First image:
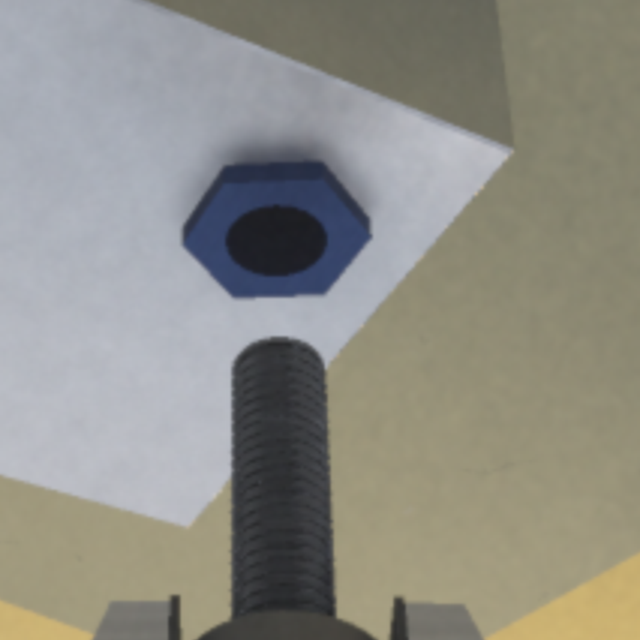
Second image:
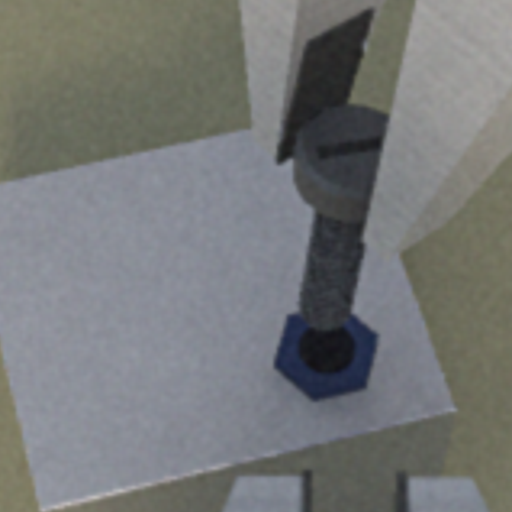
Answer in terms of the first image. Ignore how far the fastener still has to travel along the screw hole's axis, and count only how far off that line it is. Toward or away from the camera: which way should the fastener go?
Toward the camera
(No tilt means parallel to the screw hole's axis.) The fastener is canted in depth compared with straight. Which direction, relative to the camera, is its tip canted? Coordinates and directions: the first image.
Away from the camera
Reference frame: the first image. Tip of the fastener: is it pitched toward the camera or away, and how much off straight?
Away, 5°
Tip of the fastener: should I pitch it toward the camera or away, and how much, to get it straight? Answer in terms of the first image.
Toward, 5°
